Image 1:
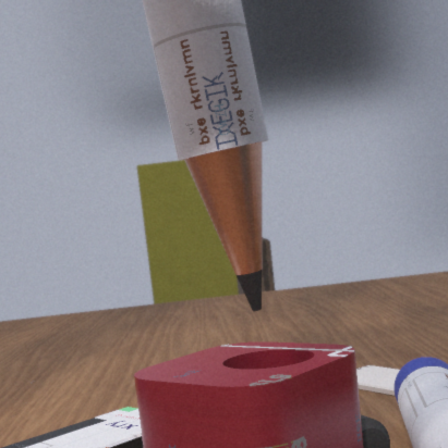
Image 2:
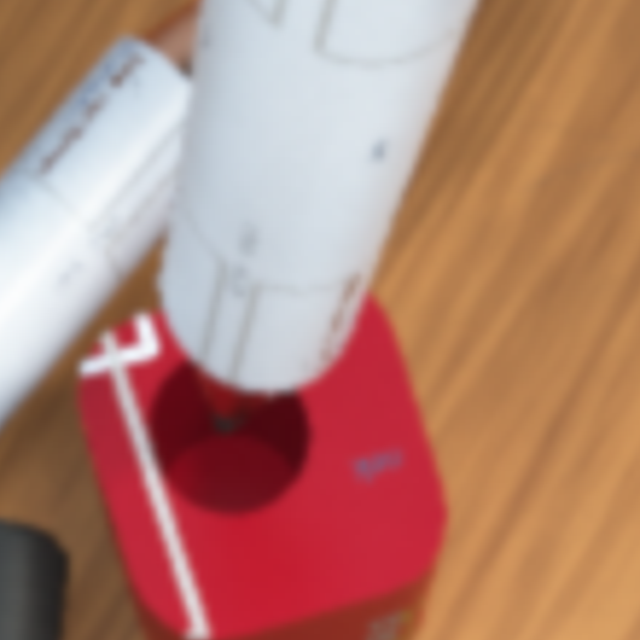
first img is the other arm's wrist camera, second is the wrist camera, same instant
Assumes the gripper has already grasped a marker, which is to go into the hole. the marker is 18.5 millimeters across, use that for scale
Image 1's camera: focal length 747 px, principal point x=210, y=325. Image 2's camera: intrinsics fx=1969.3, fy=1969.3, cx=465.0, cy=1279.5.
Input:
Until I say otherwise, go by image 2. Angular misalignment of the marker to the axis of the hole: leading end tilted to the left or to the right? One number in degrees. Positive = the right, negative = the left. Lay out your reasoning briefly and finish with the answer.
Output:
Leading end at x=224, y=423
50 mm back along its center line: x=281, y=206
If it were straight, that would be at x=210, y=201
The difference has a component of 70.2 px to the right
At about 11.57 px/mm, that's 70.2 / 11.57 = 6.1 mm
Its tail end leans asin(6.1 / 50) = 7° that way, so its leading end points to the left
So: -7
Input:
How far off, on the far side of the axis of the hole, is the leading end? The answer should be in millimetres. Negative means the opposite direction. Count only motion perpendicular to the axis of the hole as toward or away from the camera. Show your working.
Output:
Image 2: leading end at x=224, y=423, hole at x=228, y=432
Image 1: leading end at x=256, y=310, hole at x=268, y=358
Let g be the gap along the axis, d the offset away from image 2's camera, and s the offset to the right in image 2
s ≈ -0.5 mm
In image 2 it looks 0.9 mm out along the axis: 0.35 g + 0.94 d = 0.9
In image 1 it looks 10.3 mm out along the axis: 0.98 g - 0.16 d - 0.12 s = 10.3
Solving: g = 10.0 mm, d = -2.8 mm
So: -2.8
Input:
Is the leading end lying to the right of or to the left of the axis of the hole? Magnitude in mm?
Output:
left, 0.5 mm
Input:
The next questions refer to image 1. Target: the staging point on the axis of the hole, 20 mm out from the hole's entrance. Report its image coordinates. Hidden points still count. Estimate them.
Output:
x=258, y=262
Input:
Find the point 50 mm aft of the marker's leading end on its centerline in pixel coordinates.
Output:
x=205, y=64
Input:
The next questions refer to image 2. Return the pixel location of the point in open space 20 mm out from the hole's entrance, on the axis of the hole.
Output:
x=224, y=360
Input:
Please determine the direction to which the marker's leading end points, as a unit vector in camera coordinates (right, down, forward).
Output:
[-0.22, -0.05, 0.97]
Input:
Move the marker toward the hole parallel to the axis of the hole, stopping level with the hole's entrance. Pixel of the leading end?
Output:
x=226, y=456
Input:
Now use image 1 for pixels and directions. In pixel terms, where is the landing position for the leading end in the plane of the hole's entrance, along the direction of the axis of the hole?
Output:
x=261, y=356
